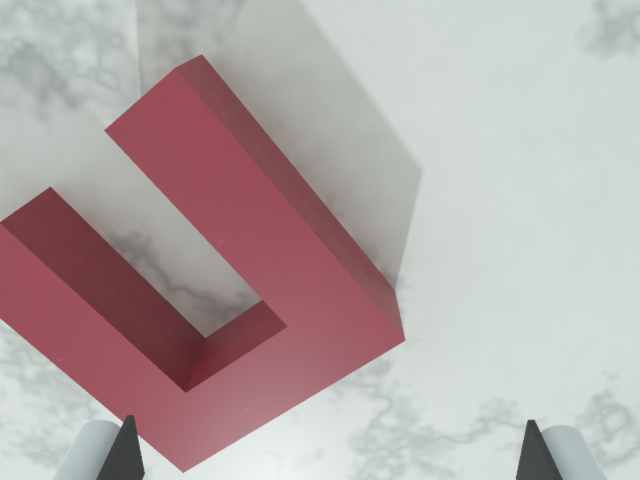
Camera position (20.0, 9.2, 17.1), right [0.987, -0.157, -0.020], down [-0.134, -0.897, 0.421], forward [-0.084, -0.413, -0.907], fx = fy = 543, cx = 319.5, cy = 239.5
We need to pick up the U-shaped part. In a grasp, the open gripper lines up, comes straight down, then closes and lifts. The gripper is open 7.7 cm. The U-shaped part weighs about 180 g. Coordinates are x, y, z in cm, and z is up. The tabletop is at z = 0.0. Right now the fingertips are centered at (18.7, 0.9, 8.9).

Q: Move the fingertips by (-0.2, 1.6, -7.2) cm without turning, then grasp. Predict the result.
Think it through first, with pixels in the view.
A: Open fingertips: (191, 230) and (439, 232)
Their height above the table: 1.6 cm
Way in: clear.
The fingers overlap it by 1.4 cm from their tips.
Width at the pads: 3.9 cm
Once gripped, the pads press on it head-on.
Weight: about 180 g
Center of mass: (205, 295), 3.5 cm horizontally from the middle of where it's gripped
The pads can hold that.
Answer: It's held firmly, and lifts cleanly.
